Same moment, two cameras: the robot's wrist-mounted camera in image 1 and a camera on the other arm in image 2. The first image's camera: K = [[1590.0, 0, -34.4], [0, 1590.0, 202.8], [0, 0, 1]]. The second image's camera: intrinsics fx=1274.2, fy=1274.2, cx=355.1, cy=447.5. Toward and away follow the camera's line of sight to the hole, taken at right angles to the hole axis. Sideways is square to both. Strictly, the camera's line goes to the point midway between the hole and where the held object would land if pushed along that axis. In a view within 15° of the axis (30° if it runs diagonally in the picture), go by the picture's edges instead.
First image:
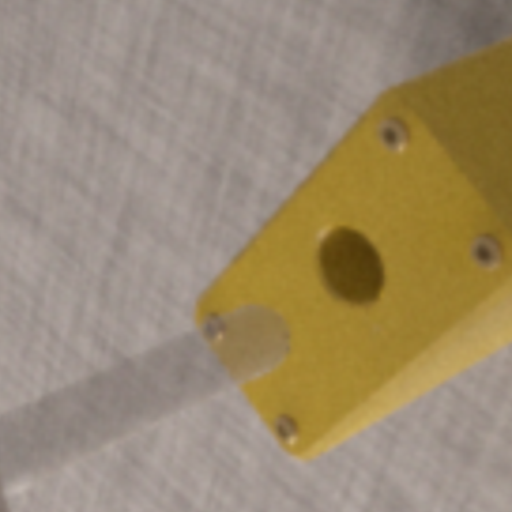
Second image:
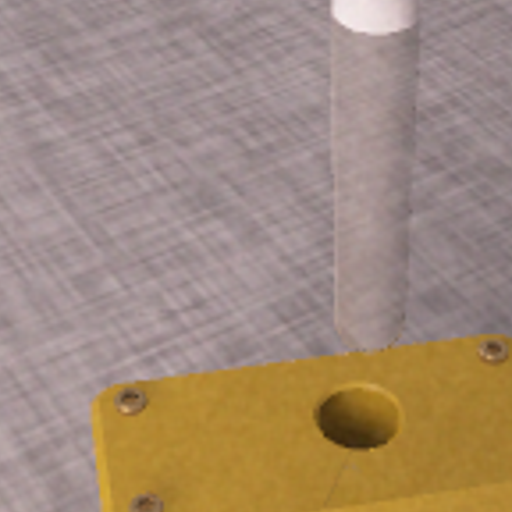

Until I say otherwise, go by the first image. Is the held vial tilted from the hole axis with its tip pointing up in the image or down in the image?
Down
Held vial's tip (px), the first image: [279, 327]
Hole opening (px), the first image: [348, 266]
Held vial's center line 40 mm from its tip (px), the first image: [35, 441]
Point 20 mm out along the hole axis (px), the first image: [245, 317]
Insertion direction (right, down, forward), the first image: [0.78, -0.30, 0.54]
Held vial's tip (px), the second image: [369, 343]
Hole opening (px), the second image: [359, 415]
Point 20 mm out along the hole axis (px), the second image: [364, 304]
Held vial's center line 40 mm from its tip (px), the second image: [376, 44]
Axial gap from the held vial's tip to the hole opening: 1.64 cm
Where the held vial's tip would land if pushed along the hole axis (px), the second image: [364, 432]
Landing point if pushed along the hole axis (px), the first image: [362, 285]
